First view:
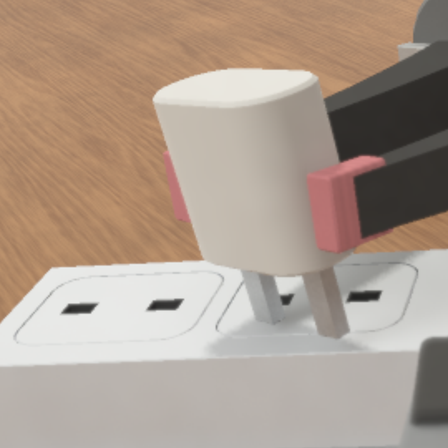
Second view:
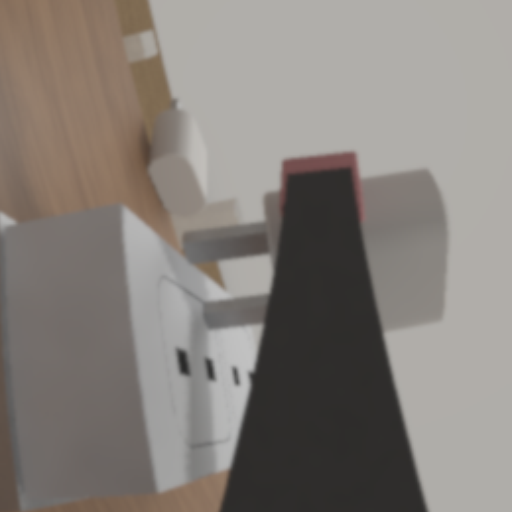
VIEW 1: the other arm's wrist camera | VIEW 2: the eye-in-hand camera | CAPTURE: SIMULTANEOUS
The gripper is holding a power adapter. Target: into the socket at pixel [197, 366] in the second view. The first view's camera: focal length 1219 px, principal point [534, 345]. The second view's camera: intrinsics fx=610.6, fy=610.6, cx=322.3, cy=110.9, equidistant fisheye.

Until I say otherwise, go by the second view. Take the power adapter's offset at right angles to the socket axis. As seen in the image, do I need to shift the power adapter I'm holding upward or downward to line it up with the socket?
downward
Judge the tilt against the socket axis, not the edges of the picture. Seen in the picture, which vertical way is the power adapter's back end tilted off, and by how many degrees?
Down, 3°
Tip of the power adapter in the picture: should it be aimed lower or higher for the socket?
lower
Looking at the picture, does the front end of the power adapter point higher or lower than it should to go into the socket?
higher
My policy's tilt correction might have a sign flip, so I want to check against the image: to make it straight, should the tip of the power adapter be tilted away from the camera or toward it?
The tip should be tilted away from the camera.
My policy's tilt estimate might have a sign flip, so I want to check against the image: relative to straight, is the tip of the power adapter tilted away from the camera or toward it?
The tip is tilted toward the camera.
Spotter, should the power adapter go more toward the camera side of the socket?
Yes
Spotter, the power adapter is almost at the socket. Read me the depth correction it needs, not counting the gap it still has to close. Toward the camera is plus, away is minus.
+2.9 mm
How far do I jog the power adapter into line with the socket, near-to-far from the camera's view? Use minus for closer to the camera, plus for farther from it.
-2.9 mm
